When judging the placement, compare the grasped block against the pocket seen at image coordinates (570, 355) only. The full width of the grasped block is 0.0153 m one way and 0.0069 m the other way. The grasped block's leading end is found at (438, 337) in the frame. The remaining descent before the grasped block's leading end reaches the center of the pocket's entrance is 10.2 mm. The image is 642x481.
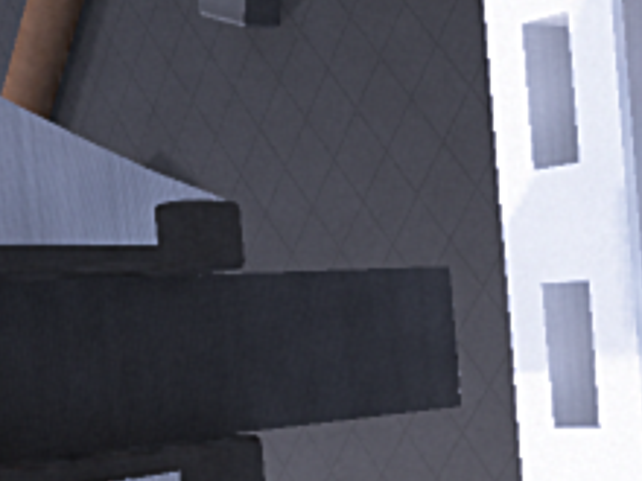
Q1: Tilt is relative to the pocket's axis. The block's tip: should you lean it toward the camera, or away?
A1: toward

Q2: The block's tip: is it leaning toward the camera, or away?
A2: away

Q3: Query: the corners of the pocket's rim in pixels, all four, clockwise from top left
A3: (541, 283), (589, 278), (600, 429), (553, 429)

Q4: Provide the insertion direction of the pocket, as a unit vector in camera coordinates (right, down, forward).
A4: [0.72, -0.09, 0.69]

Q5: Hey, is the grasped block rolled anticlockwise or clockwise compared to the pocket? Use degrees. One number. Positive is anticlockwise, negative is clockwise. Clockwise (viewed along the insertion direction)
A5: 0

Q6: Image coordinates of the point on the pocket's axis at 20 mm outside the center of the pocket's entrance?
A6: (423, 369)

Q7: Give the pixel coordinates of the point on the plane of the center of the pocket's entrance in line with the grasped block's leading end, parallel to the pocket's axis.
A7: (510, 331)

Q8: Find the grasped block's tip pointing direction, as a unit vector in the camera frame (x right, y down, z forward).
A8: [0.64, -0.08, 0.76]

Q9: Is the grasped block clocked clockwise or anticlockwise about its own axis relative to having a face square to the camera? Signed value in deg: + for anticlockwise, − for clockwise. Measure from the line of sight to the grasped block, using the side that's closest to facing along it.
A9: 0

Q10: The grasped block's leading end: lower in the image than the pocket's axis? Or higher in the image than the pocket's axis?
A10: Higher

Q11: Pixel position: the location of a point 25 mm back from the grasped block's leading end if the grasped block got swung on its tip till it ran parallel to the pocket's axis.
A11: (238, 354)

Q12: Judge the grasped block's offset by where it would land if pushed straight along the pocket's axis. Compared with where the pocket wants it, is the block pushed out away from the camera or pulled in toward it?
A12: Pushed out
